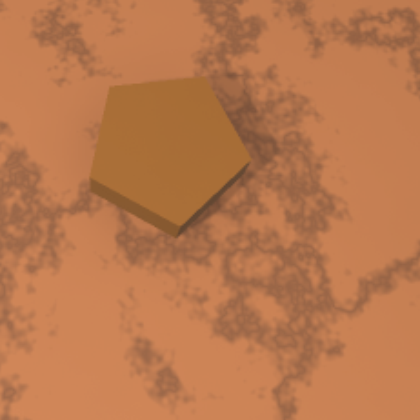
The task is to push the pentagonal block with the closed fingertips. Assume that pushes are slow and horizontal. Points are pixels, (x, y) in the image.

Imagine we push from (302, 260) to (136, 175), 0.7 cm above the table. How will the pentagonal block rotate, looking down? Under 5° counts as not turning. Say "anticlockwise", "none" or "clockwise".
clockwise
